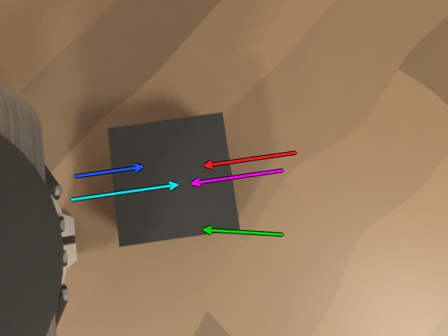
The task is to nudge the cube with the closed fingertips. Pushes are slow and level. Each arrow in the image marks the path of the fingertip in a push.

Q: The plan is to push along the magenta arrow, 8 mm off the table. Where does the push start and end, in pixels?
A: From [282, 170] to [192, 183]

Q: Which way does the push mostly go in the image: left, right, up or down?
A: left

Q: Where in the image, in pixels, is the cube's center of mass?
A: [177, 182]

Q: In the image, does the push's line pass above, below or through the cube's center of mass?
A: Through it

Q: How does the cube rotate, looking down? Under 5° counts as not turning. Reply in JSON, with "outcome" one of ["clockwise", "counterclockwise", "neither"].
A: {"outcome": "neither"}
